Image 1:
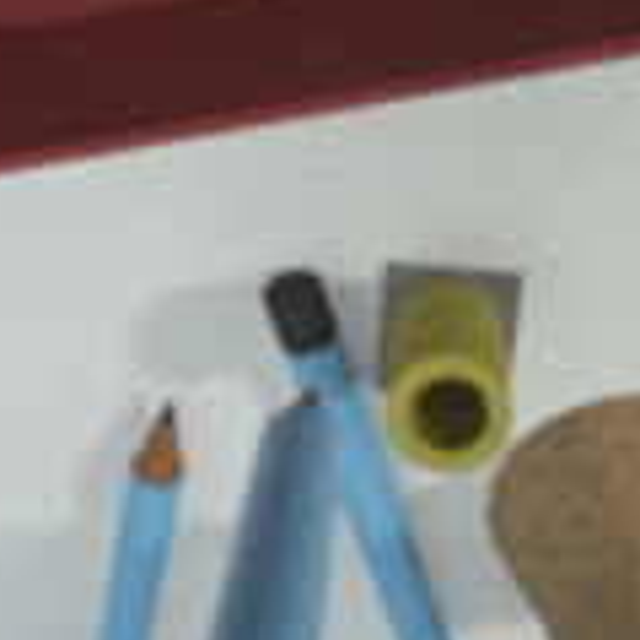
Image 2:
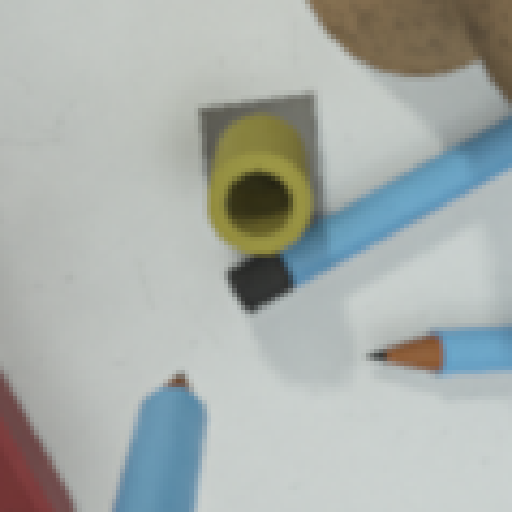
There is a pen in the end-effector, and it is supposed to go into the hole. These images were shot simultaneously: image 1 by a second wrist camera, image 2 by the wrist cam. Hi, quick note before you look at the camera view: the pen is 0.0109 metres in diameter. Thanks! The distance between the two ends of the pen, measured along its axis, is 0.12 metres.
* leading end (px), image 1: (311, 391)
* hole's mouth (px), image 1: (449, 414)
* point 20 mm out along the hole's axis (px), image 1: (451, 472)
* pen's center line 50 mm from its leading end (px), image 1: (274, 586)
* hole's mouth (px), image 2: (258, 204)
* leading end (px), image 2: (181, 374)
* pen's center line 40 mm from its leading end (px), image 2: (158, 493)
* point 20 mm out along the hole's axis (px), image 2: (256, 235)
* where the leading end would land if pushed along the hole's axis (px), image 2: (193, 312)
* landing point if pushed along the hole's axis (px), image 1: (326, 315)
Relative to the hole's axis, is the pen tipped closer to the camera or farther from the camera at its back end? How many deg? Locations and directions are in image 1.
0°
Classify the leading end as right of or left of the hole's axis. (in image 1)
left
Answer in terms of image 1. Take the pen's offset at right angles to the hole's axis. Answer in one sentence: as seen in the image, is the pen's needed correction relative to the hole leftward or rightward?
Its needed correction is rightward.
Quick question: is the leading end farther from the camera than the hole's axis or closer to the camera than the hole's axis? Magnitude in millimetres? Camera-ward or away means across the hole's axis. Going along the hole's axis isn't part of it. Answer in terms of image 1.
closer, 14.8 mm
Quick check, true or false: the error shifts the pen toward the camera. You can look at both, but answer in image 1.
True
